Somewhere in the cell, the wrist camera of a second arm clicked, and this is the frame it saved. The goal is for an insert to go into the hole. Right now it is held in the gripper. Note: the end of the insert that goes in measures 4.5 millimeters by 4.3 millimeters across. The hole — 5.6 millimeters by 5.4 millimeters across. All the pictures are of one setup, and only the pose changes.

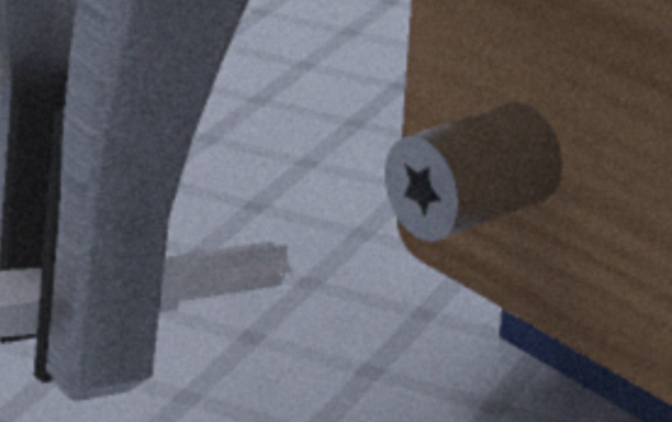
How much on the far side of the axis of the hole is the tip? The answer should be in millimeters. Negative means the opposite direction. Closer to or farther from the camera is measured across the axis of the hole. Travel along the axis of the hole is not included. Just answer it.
9.9

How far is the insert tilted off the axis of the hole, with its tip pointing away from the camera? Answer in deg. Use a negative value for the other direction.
-2

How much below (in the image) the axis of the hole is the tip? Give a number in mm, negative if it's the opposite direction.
2.3
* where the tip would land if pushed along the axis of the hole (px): (370, 230)
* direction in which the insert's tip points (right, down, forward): [0.82, -0.14, 0.56]

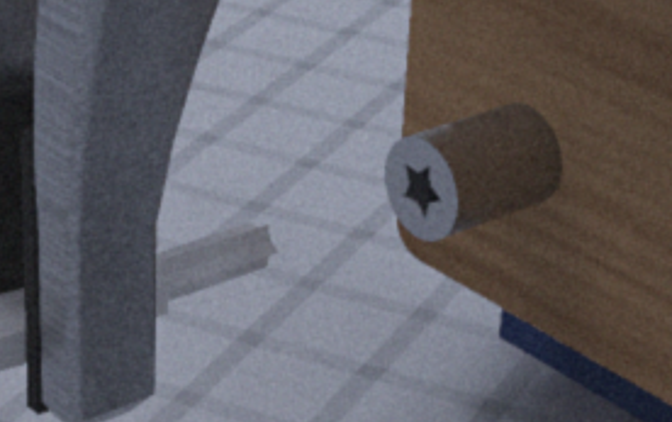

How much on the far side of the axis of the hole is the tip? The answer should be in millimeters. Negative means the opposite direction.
0.0

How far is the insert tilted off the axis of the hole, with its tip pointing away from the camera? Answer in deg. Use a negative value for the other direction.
0

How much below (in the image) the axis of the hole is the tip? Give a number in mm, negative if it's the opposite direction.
0.0
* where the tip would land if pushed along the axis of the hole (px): (420, 189)
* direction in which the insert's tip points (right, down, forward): [0.75, -0.28, 0.59]

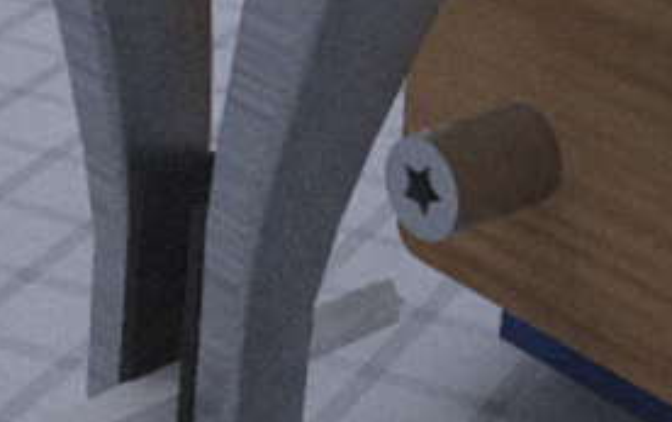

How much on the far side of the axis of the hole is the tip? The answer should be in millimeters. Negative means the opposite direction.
-4.1

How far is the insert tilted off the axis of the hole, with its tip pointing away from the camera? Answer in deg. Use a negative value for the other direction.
-4

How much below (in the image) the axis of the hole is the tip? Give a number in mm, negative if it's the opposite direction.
8.9
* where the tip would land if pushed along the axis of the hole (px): (476, 265)
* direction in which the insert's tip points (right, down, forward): [0.77, -0.35, 0.54]

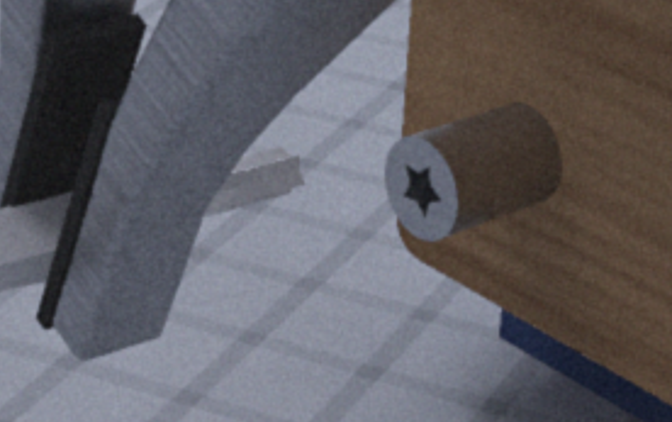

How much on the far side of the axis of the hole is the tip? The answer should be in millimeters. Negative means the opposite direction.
-2.7

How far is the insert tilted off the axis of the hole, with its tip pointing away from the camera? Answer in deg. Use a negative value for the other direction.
-1

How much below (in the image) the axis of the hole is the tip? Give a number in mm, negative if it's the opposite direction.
-5.6
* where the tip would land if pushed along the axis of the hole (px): (418, 128)
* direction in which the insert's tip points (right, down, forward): [0.77, -0.26, 0.58]

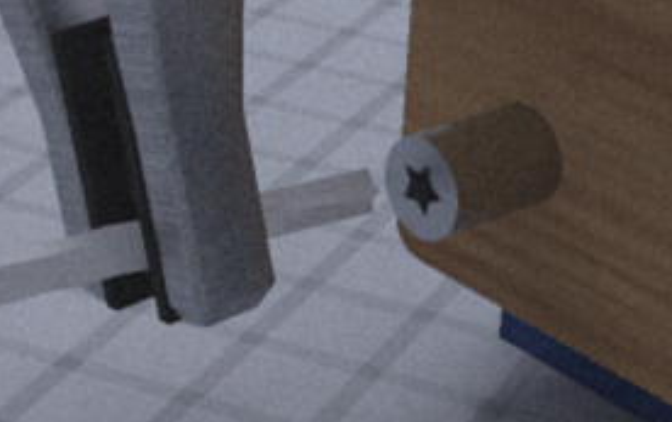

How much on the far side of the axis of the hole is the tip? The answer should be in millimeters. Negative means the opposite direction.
2.6

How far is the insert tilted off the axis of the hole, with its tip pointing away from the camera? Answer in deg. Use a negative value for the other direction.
2

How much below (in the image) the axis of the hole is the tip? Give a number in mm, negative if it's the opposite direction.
-1.6
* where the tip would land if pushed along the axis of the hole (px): (399, 178)
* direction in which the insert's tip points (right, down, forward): [0.75, -0.21, 0.63]

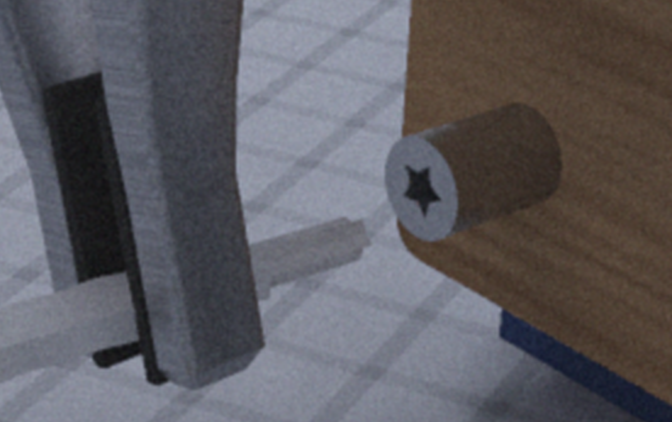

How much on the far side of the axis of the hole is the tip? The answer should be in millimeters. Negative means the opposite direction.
1.5

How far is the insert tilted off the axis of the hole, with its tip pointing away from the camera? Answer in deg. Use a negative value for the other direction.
1

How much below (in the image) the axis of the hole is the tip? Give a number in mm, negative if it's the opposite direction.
2.4
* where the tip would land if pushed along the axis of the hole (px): (418, 214)
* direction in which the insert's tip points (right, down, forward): [0.75, -0.24, 0.61]

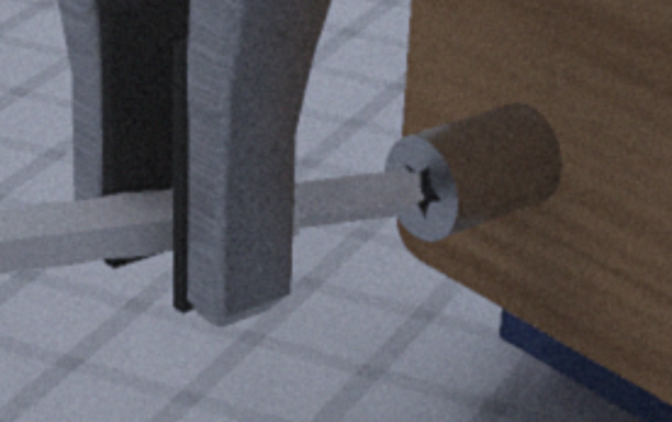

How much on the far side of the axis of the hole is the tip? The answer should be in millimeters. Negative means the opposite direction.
-1.4

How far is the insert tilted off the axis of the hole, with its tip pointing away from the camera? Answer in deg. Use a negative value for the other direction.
-14

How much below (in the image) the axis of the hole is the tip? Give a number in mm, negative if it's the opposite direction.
-0.1
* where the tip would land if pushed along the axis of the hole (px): (428, 184)
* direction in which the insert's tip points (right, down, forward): [0.91, -0.13, 0.38]

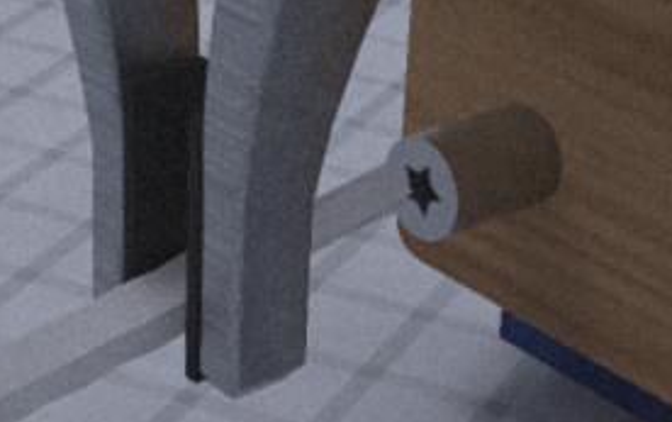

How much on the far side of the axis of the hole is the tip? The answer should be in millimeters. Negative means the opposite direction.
-5.6

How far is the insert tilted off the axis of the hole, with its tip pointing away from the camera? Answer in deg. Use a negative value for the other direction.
-18

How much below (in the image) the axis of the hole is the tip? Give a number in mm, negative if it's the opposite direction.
-1.3
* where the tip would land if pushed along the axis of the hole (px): (450, 164)
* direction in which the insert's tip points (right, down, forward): [0.84, -0.45, 0.31]
